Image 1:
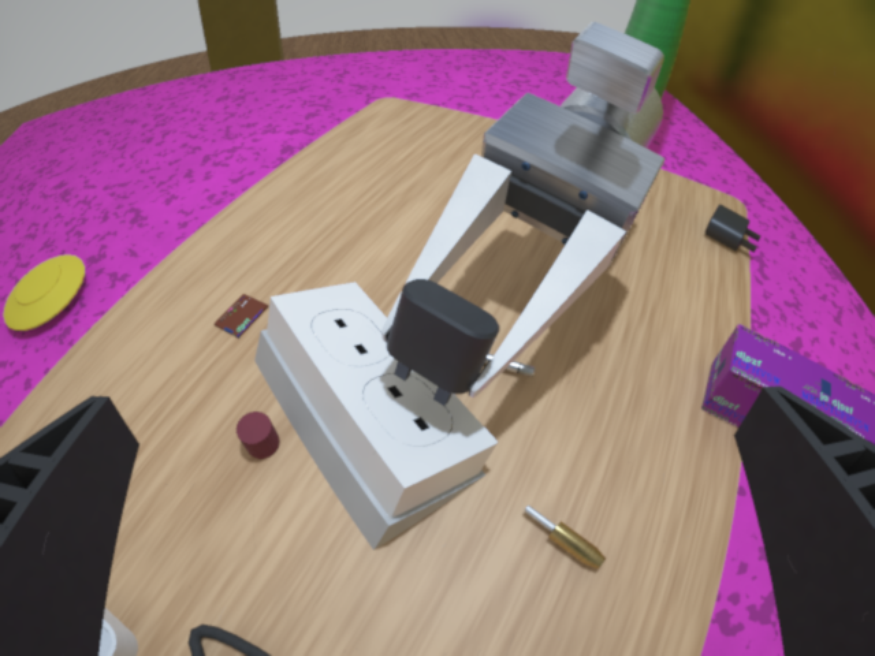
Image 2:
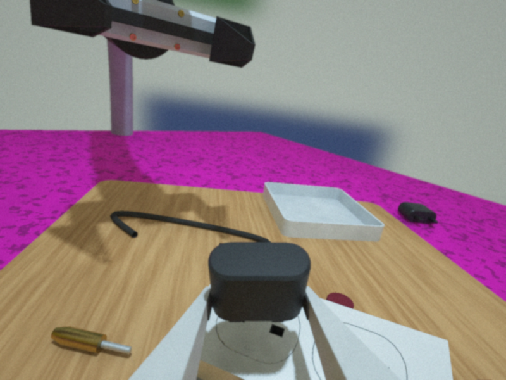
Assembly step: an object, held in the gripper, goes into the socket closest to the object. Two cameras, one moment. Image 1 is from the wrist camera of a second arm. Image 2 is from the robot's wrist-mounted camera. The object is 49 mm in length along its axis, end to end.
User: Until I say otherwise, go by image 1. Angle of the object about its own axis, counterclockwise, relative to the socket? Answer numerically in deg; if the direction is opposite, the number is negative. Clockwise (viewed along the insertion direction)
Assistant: 21.6
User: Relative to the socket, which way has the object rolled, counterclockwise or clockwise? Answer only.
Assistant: Counterclockwise
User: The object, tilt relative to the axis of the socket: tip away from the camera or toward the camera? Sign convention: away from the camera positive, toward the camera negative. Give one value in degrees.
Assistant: 0.3
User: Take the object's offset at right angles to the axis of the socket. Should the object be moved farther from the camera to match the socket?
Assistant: No
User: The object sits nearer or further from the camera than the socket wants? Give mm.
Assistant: Further, 3 mm.
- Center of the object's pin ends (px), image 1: (420, 388)
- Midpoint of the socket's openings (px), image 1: (407, 407)
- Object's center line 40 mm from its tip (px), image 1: (445, 321)
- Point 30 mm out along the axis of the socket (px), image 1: (425, 361)
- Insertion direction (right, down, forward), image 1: [-0.29, 0.76, 0.58]
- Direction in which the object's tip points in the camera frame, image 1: [-0.28, 0.76, 0.58]
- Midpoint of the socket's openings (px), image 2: (258, 323)
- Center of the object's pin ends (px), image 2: (256, 319)
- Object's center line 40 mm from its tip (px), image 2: (258, 271)
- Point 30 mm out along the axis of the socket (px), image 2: (259, 292)
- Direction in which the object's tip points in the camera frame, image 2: [-0.02, 0.79, 0.61]
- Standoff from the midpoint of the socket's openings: 11 mm
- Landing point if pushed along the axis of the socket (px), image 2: (255, 330)
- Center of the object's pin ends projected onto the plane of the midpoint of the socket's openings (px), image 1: (414, 404)
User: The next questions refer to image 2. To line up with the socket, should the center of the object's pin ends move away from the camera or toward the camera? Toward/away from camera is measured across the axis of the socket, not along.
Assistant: Away
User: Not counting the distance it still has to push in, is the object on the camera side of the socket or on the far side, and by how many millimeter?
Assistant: On the camera side, 4 mm.
